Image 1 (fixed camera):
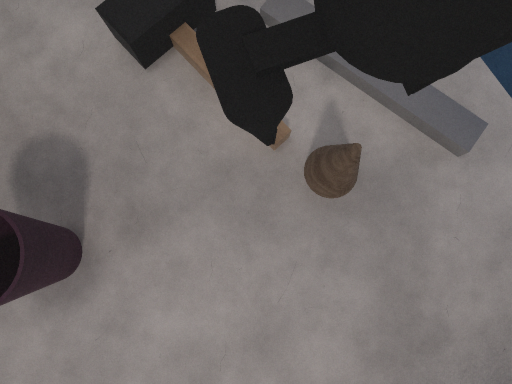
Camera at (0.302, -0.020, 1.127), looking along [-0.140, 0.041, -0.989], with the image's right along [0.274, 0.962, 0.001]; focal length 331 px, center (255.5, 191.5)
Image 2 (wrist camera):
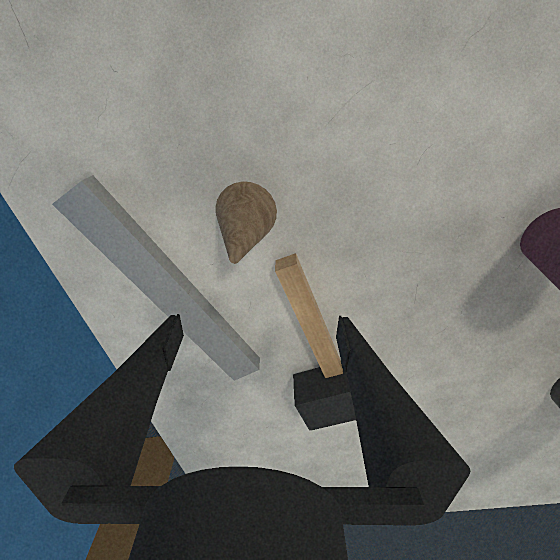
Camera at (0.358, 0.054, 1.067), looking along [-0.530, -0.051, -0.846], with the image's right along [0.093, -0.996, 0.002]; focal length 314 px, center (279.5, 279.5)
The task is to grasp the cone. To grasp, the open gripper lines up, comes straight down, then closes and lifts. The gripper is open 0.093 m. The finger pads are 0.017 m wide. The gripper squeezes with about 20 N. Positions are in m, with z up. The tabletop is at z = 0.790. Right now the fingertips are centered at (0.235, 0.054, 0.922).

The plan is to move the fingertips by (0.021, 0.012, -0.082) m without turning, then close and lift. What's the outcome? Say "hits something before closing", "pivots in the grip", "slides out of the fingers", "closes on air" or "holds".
holds

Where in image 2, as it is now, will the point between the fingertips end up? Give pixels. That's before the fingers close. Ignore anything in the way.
(251, 235)
